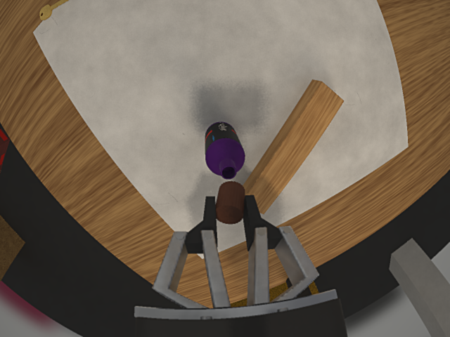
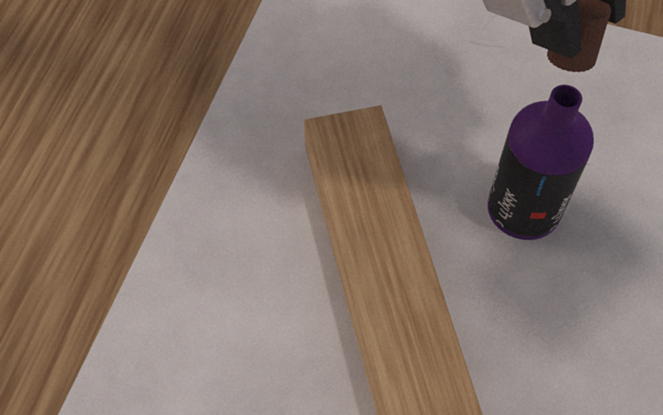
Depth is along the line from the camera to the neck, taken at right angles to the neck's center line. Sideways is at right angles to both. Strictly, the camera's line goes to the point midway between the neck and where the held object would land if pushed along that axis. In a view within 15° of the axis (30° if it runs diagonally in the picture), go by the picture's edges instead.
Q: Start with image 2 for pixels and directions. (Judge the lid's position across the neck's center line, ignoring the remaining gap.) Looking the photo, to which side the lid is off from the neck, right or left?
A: Left

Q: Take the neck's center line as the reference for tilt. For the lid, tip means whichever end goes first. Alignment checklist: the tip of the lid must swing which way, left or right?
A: left

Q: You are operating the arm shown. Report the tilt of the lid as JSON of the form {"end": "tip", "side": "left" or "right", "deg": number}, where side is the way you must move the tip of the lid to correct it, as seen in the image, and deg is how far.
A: {"end": "tip", "side": "left", "deg": 4}

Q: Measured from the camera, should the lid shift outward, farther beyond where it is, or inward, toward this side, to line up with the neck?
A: Inward

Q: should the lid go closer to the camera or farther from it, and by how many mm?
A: closer to the camera, 1 mm

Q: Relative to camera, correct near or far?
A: Near

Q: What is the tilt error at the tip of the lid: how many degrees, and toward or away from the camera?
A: 15° toward the camera

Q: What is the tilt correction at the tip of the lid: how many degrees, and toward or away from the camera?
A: 15° away from the camera
